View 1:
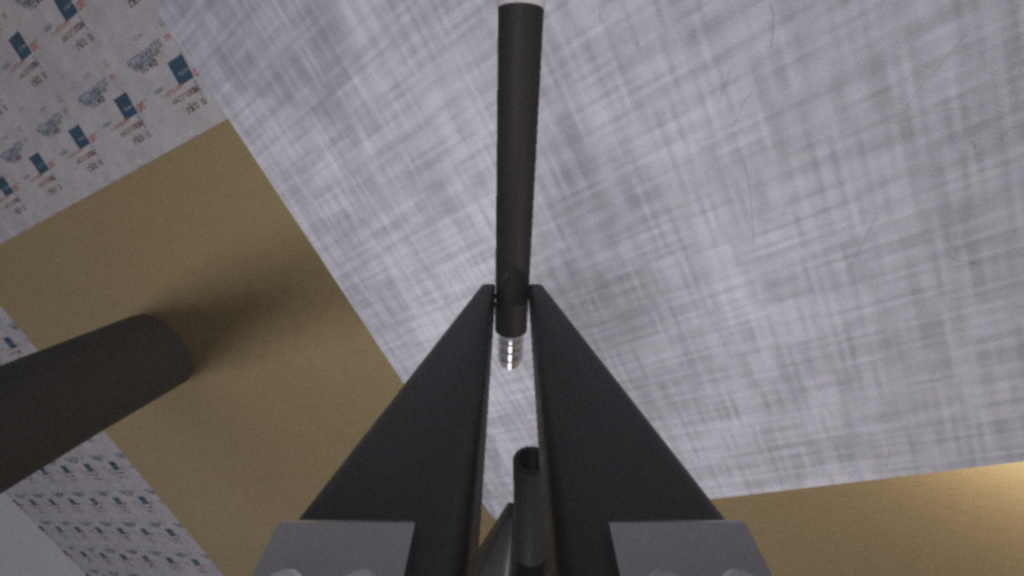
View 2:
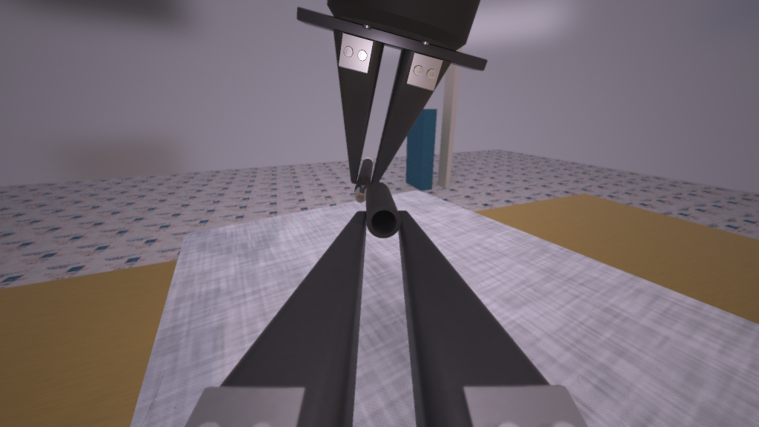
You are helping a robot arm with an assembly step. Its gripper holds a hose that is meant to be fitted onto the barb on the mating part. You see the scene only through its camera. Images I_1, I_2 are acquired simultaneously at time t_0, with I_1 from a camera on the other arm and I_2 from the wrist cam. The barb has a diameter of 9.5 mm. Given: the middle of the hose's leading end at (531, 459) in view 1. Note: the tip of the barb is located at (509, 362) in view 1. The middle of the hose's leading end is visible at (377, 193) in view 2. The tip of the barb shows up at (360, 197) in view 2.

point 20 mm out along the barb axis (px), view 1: (508, 405)
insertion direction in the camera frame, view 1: [0.03, -0.91, -0.42]
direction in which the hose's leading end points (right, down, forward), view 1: [-0.01, -0.95, -0.33]
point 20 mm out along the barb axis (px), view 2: (358, 209)
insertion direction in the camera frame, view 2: [0.00, -0.40, 0.92]
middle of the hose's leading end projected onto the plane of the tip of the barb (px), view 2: (378, 178)
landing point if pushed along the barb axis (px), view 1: (536, 393)

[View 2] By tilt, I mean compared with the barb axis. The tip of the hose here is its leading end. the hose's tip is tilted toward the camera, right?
no

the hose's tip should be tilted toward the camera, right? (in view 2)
yes

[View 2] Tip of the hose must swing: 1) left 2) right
2

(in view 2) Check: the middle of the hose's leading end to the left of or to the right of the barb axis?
right

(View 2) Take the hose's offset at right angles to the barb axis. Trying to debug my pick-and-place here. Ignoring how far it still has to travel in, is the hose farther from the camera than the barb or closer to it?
Closer

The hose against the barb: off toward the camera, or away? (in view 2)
toward the camera

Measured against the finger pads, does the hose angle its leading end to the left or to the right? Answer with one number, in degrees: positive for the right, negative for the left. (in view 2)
-4

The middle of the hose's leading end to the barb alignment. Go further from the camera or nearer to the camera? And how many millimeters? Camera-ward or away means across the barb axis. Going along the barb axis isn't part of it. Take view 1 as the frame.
further, 15 mm
